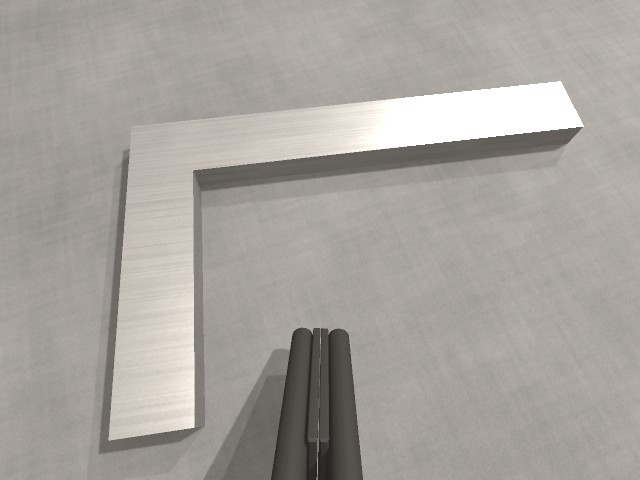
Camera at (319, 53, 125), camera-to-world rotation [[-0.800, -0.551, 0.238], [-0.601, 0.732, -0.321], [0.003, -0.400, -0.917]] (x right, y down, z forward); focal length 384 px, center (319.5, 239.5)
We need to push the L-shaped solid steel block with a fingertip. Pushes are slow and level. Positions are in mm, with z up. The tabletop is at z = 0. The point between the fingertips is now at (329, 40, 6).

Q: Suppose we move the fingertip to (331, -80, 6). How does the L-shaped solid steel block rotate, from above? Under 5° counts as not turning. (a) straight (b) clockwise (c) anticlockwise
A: c

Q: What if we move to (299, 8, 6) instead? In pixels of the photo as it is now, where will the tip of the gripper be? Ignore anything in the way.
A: (460, 322)

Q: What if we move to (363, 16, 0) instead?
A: (284, 236)
